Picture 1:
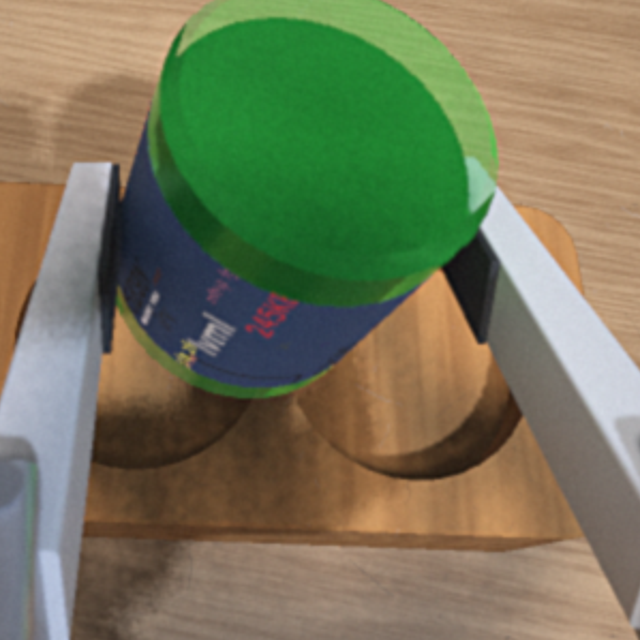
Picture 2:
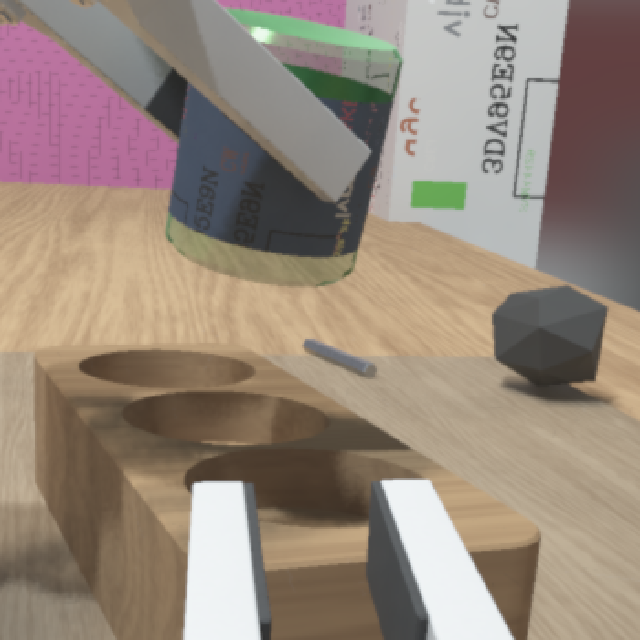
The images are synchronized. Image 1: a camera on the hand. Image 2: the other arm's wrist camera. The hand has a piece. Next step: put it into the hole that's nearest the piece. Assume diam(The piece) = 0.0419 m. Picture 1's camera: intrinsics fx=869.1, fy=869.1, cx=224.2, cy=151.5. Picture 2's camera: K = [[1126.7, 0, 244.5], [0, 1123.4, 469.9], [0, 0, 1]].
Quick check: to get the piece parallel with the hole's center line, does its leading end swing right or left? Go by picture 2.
right

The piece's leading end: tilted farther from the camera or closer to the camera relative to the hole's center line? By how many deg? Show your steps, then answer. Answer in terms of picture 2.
If it were straight, the piece would be seen about 83° from end-on
It's seen about 74° from end-on
Its top leans 83 - 74 = 9° closer to the camera, so its leading end points farther from the camera
Final answer: farther, 9 degrees

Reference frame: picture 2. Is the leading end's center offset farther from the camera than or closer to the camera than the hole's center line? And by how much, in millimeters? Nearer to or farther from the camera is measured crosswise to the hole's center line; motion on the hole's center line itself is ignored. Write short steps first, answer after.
Picture 2: leading end at [258, 256], hole at [226, 415]
Picture 1: leading end at [237, 271], hole at [141, 337]
Let g be the gap along the axis, d the offset away from picture 2's camera, and s the offset to the right in picture 2
s ≈ 5.7 mm
In picture 2 it looks 35.0 mm out along the axis: 0.97 g + 0.25 d = 35.0
In picture 1 it looks 16.7 mm across the axis (right is positive): -0.84 d + 0.54 s = 16.7
Solving: g = 40.3 mm, d = -16.2 mm
Final answer: closer, 16.2 mm

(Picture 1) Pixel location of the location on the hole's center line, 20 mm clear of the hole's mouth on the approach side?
[136, 306]

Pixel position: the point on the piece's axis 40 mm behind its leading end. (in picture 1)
[318, 140]

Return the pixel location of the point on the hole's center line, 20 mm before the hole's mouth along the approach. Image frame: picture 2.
[229, 334]

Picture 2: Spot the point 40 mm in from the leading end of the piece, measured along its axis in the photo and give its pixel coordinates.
[295, 67]

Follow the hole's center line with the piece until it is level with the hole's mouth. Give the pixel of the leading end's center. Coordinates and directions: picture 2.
[249, 434]

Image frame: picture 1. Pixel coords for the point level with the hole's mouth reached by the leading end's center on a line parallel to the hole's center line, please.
[226, 341]

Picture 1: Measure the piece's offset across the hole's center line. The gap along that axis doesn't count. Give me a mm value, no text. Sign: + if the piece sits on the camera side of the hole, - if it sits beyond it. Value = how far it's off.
1.0

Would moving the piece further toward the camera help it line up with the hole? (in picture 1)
No

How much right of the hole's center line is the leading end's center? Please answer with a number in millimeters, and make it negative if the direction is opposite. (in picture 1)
17.2

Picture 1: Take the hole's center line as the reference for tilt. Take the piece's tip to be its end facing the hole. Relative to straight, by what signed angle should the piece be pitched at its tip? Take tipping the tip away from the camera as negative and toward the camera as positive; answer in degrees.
-4°

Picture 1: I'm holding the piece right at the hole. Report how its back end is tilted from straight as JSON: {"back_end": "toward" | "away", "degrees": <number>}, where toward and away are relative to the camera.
{"back_end": "away", "degrees": 4}
